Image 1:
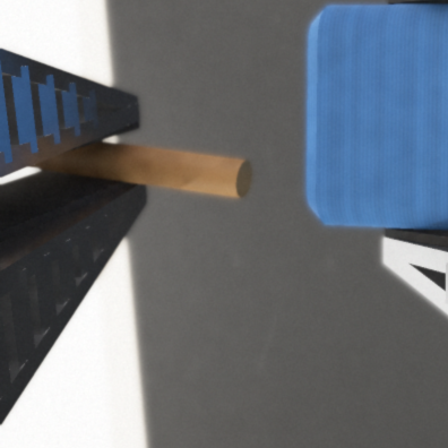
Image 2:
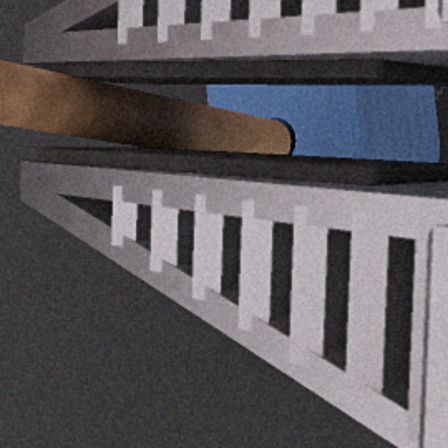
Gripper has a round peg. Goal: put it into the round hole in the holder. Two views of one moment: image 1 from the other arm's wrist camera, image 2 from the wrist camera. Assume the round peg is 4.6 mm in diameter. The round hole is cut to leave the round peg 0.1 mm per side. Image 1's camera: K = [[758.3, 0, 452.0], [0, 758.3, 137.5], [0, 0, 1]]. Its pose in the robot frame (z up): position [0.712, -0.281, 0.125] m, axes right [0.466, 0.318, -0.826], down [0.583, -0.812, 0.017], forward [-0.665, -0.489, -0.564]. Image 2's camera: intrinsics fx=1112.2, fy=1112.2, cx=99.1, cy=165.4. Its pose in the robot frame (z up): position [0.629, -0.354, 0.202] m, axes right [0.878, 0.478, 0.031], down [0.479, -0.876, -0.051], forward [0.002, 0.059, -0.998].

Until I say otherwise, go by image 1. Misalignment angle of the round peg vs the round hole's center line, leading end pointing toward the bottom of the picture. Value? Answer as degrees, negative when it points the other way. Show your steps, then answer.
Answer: Leading end at [244, 179]
20 mm back along its center line: [92, 158]
If it were straight, that would be at [93, 174]
The difference has a component of 16.3 px toward the top of the picture
At about 8.04 px/mm, that's 16.3 / 8.04 = 2.0 mm
Its tail end leans asin(2.0 / 20) = 6° that way, so its leading end points toward the bottom of the picture
=> 6

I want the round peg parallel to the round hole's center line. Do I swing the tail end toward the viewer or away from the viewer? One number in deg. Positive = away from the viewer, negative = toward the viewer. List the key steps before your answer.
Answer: Leading end at [244, 179]
20 mm back along its center line: [92, 158]
If it were straight, that would be at [93, 174]
The difference has a component of 2.4 px toward the viewer
At about 5.05 px/mm, that's 2.4 / 5.05 = 0.5 mm
Its tail end leans asin(0.5 / 20) = 1° that way, so its leading end points away from the viewer
=> 1

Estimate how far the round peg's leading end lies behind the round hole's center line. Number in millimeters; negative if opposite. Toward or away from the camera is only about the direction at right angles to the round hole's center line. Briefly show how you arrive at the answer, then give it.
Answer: Image 1: leading end at [244, 179], round hole at [326, 170]
Image 2: leading end at [270, 143], round hole at [276, 140]
Let g be the gap along the axis, d the offset away from image 1's camera, and s the offset downward in image 1
s ≈ 1.3 mm
In image 1 it looks 9.6 mm out along the axis: 0.95 g - 0.32 d = 9.6
In image 2 it looks 0.6 mm out along the axis: 0.54 g + 0.82 d - 0.18 s = 0.6
Solving: g = 8.6 mm, d = -4.6 mm
=> -4.6

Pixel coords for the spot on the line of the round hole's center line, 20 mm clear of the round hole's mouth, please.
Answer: [177, 166]

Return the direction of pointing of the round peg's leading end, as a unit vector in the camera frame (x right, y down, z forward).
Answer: [0.98, 0.12, -0.14]

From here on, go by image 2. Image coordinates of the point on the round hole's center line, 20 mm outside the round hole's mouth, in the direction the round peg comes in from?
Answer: [157, 140]

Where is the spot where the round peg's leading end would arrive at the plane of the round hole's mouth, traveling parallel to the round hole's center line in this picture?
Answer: [316, 143]

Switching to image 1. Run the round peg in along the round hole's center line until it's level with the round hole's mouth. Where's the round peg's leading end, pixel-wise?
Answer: [312, 181]
